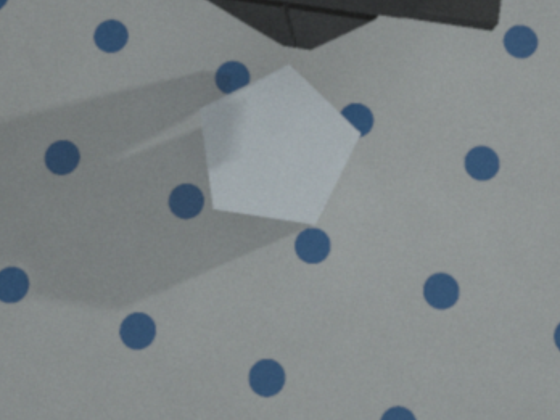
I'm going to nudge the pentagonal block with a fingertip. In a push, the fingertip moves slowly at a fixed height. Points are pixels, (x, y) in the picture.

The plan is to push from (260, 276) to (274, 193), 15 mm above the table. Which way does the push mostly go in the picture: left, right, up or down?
up

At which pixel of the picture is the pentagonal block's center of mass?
(279, 154)

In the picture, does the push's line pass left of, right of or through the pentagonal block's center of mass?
Through it

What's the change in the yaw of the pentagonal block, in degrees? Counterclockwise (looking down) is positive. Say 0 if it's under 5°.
0
